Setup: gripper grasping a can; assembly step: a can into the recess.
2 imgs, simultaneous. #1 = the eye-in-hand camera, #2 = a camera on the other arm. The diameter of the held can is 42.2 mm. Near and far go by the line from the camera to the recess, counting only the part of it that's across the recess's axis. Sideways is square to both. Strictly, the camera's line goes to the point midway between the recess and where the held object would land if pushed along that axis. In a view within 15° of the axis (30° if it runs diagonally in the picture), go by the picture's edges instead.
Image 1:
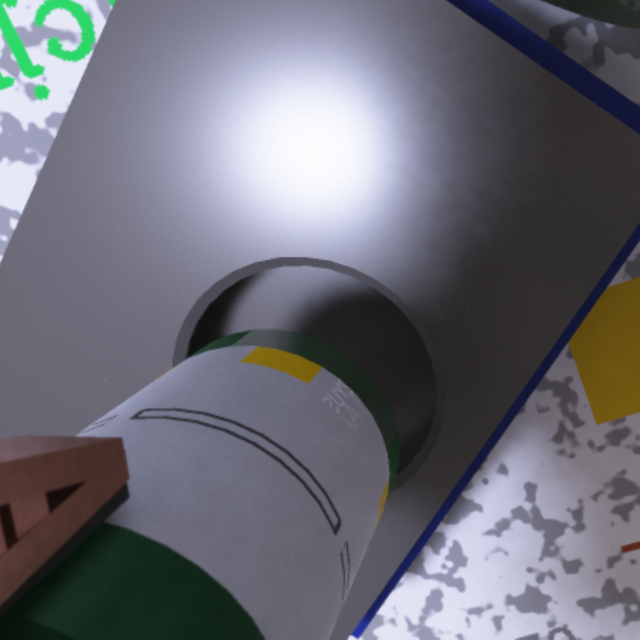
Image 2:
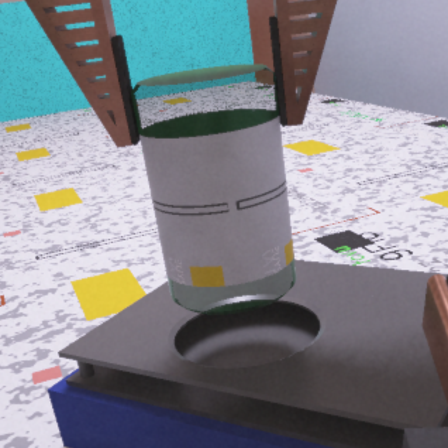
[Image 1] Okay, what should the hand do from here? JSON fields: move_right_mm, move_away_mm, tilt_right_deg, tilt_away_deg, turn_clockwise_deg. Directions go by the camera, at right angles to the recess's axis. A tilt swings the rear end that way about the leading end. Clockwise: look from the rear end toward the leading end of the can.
{"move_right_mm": -2.1, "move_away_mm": -1.2, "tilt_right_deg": 0, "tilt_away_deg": 0, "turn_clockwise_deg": 0}
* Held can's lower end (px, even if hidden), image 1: [285, 437]
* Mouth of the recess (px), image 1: [309, 391]
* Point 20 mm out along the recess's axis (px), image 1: [268, 438]
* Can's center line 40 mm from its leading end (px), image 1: [159, 592]
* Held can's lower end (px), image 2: [234, 289]
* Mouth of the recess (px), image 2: [246, 327]
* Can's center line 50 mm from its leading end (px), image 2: [211, 138]
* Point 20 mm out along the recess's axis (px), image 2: [239, 274]
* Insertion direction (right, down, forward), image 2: [0.11, 0.89, 0.43]
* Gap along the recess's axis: 15 mm
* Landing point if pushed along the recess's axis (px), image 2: [240, 329]
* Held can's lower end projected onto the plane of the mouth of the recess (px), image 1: [314, 401]
